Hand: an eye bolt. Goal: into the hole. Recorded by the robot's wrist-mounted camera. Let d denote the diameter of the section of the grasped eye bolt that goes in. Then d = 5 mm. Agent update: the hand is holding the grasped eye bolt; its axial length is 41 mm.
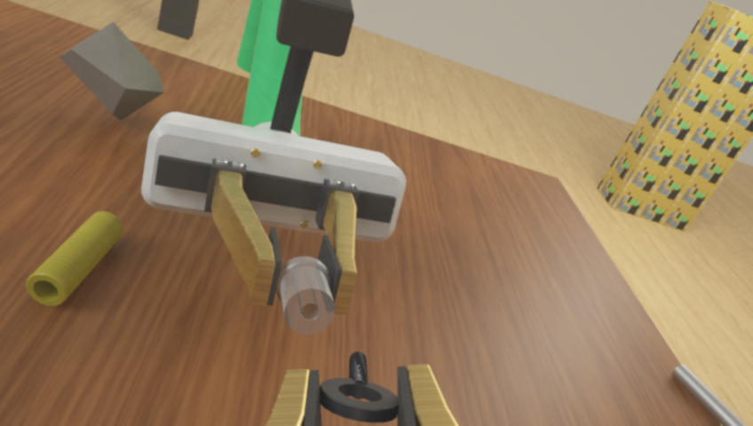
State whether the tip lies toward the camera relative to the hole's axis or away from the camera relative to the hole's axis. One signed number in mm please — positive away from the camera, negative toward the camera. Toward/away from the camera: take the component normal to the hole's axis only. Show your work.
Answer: Tip at (357, 359), hole at (310, 311)
Gap along the axis ≈ 28.6 mm
Pushed straight in, it lands at (341, 312)
Its miss has a component of 10.0 px away from the camera
Scale that way ≈ 2.69 px/mm
Offset = 10.0 / 2.69 = 3.7 mm
Answer: +3.7
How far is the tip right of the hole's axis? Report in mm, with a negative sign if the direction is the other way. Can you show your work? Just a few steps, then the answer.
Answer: Tip at (357, 359), hole at (310, 311)
Gap along the axis ≈ 28.6 mm
Pushed straight in, it lands at (341, 312)
Its miss has a component of 29.9 px right
Scale that way ≈ 3.07 px/mm
Offset = 29.9 / 3.07 = 9.7 mm
Answer: +9.7
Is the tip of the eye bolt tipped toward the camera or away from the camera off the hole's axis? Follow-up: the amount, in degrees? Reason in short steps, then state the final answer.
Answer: If it were straight, the eye bolt would be seen about 34° from end-on
It's seen about 16° from end-on
Its tail end leans 34 - 16 = 18° toward the camera, so its tip points away from the camera
Answer: Away, 18°
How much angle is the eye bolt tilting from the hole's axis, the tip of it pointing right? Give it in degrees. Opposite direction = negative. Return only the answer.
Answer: +6
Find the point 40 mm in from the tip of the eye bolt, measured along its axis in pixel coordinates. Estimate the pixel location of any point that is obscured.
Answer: (359, 412)
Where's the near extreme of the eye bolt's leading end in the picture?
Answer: (355, 351)
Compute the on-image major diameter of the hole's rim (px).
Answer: 18 px
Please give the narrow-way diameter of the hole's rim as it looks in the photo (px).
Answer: 16 px
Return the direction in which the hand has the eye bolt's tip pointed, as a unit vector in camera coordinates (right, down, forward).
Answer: [-0.04, -0.04, 1.00]
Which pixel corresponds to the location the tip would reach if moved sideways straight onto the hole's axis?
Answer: (321, 359)
